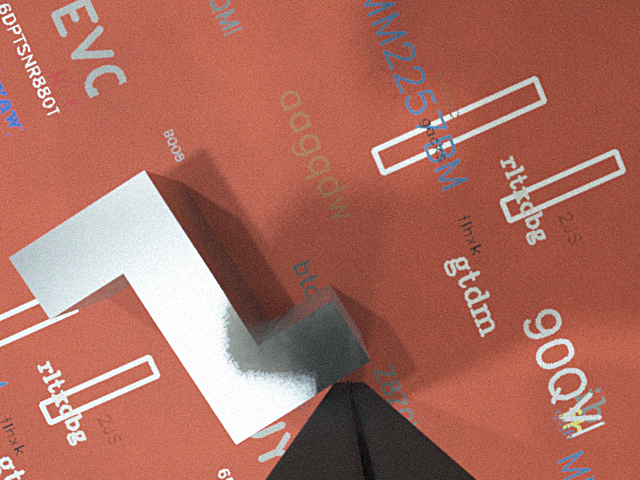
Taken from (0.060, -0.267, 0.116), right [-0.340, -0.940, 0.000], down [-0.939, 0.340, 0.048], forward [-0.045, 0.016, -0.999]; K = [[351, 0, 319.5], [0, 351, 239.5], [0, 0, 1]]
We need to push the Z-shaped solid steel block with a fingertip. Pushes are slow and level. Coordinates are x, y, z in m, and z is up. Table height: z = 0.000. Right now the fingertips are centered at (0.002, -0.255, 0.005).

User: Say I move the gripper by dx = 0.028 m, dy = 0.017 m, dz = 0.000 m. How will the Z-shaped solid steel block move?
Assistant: It slides along with almost no turn.
